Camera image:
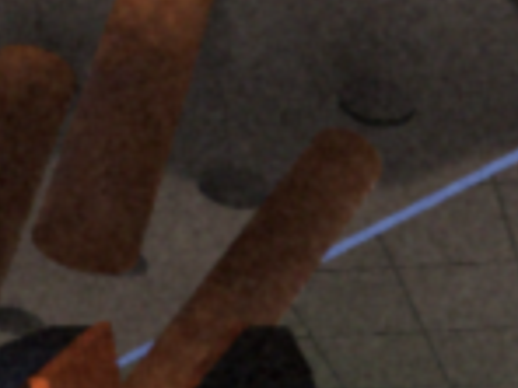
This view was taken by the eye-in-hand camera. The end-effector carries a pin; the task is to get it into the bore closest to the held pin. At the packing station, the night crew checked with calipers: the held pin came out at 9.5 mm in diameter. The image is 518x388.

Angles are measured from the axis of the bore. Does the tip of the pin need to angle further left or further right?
Further left
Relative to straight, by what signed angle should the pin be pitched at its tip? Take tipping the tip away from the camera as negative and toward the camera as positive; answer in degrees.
+5.7°
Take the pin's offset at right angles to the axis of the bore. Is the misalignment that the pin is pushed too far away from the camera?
Yes
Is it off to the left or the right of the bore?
left
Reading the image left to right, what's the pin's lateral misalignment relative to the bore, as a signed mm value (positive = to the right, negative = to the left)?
-2 mm
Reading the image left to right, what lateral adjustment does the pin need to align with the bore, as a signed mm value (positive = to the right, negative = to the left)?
+2 mm
